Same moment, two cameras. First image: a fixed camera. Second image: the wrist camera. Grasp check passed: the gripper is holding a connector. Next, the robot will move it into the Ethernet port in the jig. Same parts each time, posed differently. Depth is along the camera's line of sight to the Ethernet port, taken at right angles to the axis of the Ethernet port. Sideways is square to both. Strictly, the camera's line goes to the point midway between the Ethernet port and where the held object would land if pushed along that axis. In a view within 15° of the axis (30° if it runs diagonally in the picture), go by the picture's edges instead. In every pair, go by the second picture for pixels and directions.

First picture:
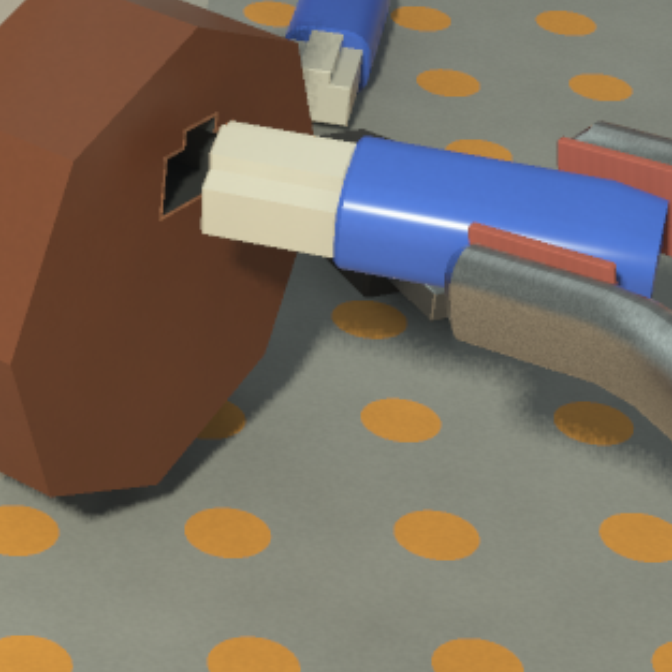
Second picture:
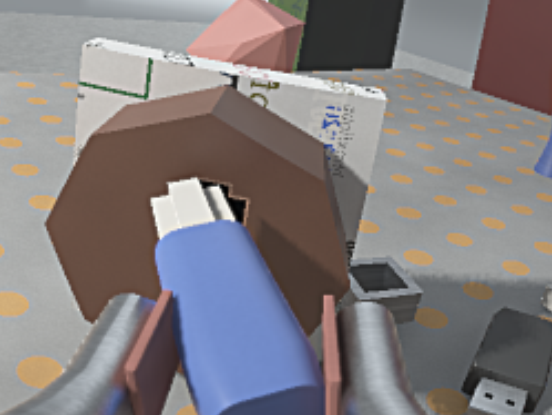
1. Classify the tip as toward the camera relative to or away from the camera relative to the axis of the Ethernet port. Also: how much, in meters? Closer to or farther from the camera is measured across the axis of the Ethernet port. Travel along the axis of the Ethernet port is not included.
Toward, 0.001 m

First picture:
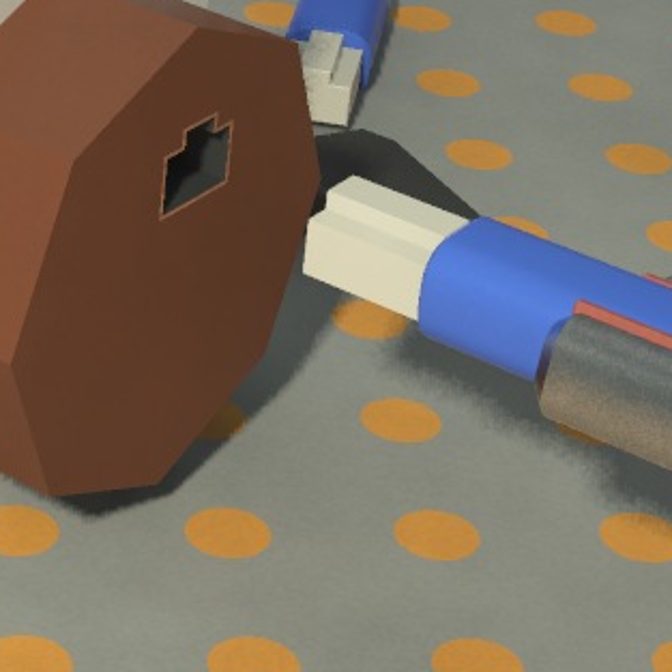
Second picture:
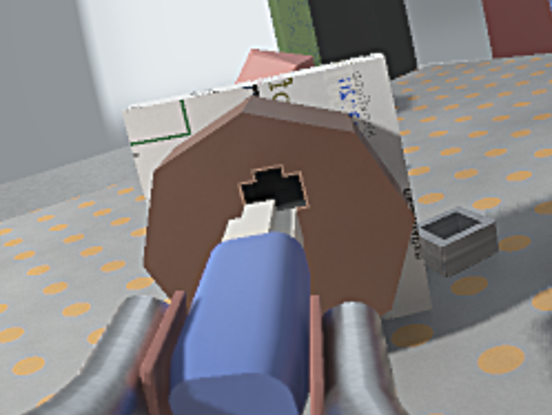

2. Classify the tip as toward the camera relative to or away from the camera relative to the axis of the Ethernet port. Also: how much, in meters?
0.000 m
